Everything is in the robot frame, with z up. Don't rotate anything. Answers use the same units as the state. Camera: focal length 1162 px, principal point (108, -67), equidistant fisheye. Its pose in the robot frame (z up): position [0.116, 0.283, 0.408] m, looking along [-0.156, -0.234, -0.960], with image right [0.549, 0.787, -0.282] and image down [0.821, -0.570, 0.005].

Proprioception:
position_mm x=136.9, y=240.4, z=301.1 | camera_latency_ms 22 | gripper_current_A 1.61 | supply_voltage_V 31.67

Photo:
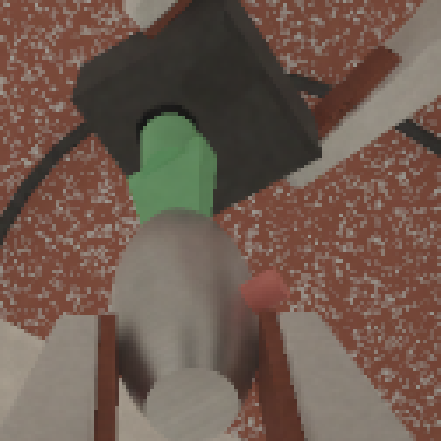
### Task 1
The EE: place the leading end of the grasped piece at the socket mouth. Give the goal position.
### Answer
x=136.2, y=237.7, z=290.9

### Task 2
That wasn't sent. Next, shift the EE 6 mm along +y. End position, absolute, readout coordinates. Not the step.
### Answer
x=136.9, y=246.4, z=301.1
